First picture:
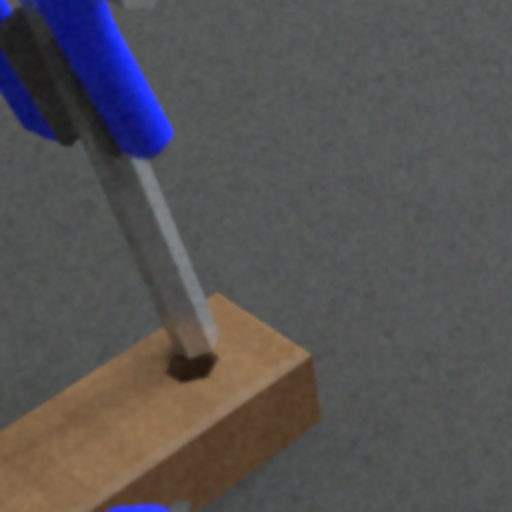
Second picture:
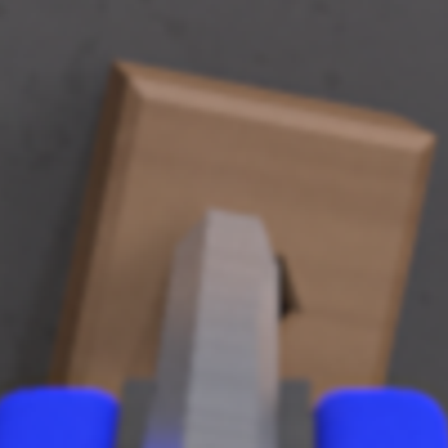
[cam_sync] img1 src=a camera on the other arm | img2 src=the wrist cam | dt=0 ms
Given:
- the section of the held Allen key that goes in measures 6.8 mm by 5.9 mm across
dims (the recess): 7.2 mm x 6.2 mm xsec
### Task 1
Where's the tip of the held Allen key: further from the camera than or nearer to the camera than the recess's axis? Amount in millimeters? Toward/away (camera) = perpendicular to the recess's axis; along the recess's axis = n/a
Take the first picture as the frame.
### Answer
further, 3 mm

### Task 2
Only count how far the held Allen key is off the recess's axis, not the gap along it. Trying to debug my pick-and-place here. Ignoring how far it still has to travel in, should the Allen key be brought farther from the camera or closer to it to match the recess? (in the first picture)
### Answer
Closer

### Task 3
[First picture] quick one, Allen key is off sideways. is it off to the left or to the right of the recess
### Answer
to the right

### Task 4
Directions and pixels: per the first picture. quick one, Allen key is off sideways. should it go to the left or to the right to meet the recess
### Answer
to the left

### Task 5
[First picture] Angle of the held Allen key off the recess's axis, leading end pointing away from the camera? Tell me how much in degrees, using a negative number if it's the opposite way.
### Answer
-4

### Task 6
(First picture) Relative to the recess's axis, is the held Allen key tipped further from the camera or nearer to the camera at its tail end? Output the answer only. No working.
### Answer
further

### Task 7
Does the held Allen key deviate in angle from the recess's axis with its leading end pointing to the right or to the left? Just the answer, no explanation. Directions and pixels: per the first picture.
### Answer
right
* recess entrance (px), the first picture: (189, 363)
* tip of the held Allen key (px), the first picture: (198, 344)
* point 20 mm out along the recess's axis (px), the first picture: (163, 253)
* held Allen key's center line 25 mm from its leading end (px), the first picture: (137, 203)
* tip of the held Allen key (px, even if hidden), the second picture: (226, 255)
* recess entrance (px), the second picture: (240, 303)
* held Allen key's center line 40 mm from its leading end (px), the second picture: (214, 422)
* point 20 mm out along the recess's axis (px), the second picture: (285, 361)
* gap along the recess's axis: 1 mm
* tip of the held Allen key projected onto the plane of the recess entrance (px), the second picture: (225, 254)
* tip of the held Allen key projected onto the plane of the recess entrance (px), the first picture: (198, 347)
